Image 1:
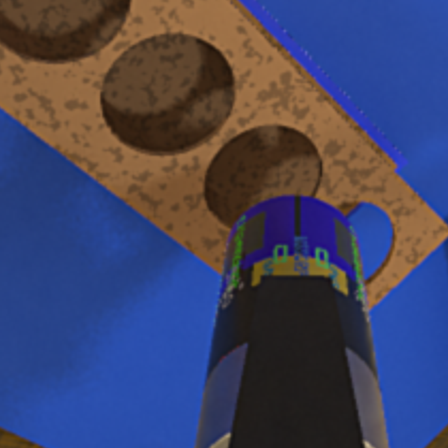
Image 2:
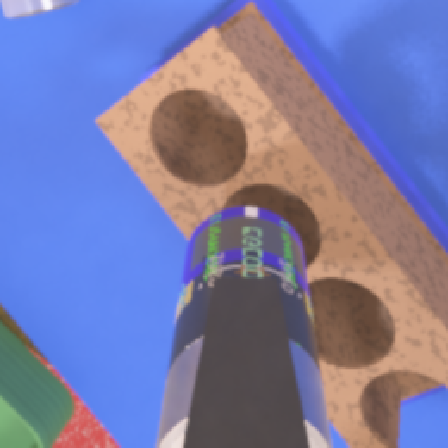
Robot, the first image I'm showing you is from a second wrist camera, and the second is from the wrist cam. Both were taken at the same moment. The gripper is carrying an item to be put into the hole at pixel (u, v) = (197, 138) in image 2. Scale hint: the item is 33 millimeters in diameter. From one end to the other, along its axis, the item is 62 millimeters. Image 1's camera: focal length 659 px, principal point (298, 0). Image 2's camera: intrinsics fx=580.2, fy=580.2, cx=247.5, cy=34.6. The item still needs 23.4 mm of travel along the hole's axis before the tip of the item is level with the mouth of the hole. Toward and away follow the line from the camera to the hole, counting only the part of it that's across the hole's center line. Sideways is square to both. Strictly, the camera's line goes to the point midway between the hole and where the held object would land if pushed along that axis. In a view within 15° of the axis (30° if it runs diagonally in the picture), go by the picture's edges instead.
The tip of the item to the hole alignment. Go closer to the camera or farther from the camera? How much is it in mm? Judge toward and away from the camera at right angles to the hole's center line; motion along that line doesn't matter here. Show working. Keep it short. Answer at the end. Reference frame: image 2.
Image 2: leading end at (244, 257), hole at (197, 138)
Image 1: leading end at (292, 252), hole at (343, 250)
Let g be the gap along the axis, d the offset away from image 2's camera, and s the offset to the right in image 2
s ≈ 31.4 mm
In image 2 it looks 15.0 mm out along the axis: 0.54 g + 0.83 d - 0.13 s = 15.0
In image 1 it looks -5.9 mm out along the axis: 0.69 g - 0.4 d - 0.6 s = -5.9
Solving: g = 23.3 mm, d = 7.8 mm
Final answer: 7.8 mm closer
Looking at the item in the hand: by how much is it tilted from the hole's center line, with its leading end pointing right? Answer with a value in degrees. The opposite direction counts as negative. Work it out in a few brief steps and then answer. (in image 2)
Leading end at (244, 257)
10 mm back along its center line: (244, 281)
If it were straight, that would be at (233, 279)
The difference has a component of 10.3 px right
At about 3.85 px/mm, that's 10.3 / 3.85 = 2.7 mm
Its rear end leans asin(2.7 / 10) = 16° that way, so its leading end points left
Final answer: -16
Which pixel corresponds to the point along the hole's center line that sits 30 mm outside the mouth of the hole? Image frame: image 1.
(385, 324)
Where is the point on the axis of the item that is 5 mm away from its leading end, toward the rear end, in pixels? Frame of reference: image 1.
(292, 266)
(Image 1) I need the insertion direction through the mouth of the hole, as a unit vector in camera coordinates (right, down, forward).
[-0.30, -0.29, 0.91]
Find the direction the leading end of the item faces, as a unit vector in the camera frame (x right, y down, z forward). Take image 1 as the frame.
[0.00, -0.28, 0.96]
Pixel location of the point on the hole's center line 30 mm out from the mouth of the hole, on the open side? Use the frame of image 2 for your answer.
(156, 183)
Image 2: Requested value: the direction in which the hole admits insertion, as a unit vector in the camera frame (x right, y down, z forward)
[0.29, -0.24, 0.93]
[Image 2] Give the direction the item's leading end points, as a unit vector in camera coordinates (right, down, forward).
[0.00, -0.28, 0.96]
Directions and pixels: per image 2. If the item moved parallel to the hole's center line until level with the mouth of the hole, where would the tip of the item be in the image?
(266, 213)
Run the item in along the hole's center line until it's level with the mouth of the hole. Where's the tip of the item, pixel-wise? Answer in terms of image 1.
(268, 199)
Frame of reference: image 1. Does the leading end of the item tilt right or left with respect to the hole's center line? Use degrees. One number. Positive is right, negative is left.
15
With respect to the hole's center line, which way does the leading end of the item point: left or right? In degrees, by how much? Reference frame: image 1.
15 deg right
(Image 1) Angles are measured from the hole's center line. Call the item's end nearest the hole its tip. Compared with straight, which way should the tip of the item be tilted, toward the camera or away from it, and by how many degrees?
Toward the camera, 8°
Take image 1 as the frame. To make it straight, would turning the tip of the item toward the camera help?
Yes
